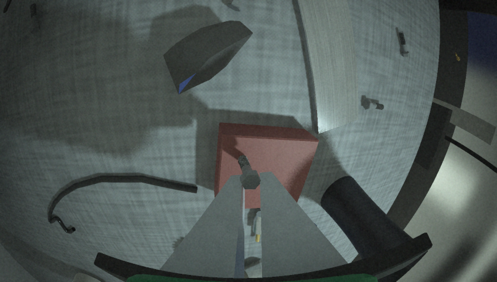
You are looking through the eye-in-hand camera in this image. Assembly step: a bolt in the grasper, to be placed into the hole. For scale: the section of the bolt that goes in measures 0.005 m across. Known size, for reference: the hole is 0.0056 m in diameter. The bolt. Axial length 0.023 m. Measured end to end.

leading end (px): [242, 159]
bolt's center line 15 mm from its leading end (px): [247, 172]
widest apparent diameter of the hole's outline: 10 px
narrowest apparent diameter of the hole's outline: 9 px
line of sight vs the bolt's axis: 26°
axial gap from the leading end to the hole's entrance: 1.5 mm
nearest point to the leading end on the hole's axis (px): [243, 162]
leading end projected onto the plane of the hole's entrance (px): [242, 157]
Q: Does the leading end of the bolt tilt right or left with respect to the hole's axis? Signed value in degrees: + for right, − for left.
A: 0
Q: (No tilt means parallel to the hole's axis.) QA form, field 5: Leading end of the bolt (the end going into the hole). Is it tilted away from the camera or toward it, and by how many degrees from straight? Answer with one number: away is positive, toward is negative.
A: 6°
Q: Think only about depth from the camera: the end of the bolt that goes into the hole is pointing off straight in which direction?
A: Away from the camera
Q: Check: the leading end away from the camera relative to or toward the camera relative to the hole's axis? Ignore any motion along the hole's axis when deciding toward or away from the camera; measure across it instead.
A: toward
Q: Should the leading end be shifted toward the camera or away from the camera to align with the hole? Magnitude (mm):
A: 2.4 mm away
